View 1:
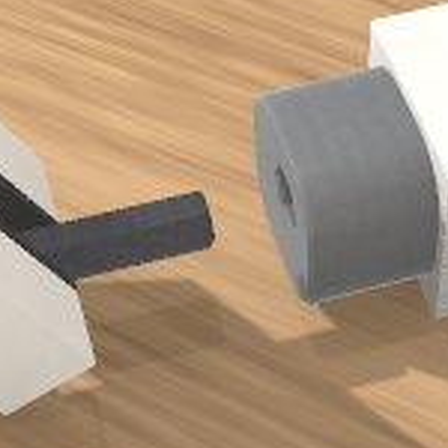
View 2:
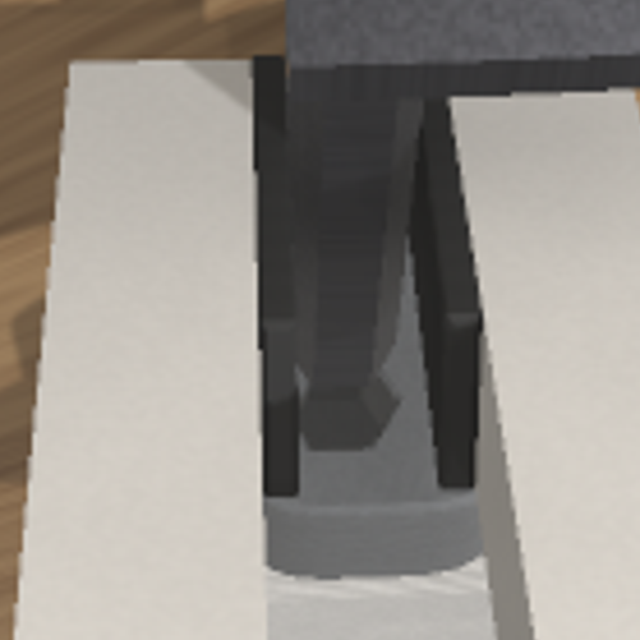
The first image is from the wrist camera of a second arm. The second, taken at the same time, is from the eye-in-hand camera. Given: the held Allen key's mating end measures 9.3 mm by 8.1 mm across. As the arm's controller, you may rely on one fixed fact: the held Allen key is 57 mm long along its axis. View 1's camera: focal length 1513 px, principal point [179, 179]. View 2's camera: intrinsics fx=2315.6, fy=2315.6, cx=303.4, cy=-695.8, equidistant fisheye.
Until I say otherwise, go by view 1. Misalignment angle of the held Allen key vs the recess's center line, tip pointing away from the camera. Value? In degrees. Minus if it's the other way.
0
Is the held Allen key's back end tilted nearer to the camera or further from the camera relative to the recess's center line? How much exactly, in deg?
0 deg
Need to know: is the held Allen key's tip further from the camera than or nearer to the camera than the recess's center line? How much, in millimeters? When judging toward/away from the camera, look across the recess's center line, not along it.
0.0 mm
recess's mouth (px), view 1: [285, 199]
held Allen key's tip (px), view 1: [208, 218]
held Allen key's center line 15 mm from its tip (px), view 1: [109, 241]
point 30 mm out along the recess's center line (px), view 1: [89, 246]
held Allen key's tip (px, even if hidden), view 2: [339, 346]
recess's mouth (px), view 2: [338, 399]
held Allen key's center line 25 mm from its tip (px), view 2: [348, 216]
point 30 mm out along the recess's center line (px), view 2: [345, 257]
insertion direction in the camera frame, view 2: [-0.01, 0.75, 0.66]
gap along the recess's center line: 12.0 mm
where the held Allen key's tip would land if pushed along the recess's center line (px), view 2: [336, 398]
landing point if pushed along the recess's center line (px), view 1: [286, 200]
